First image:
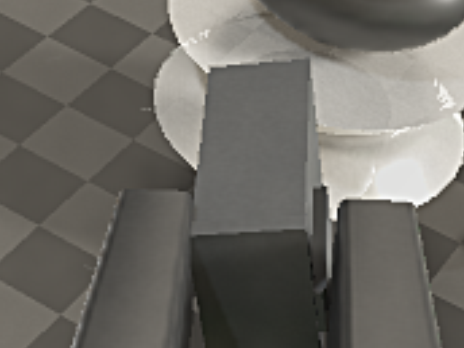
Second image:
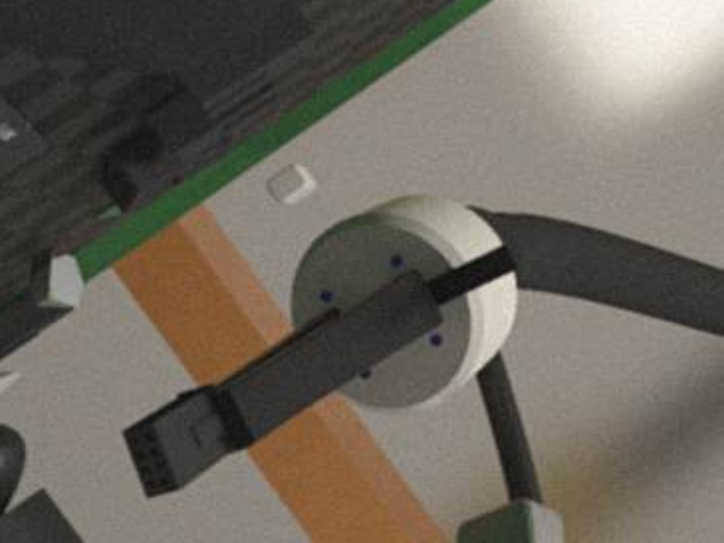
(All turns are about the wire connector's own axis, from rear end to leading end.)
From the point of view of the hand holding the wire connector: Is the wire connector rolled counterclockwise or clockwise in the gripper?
counterclockwise
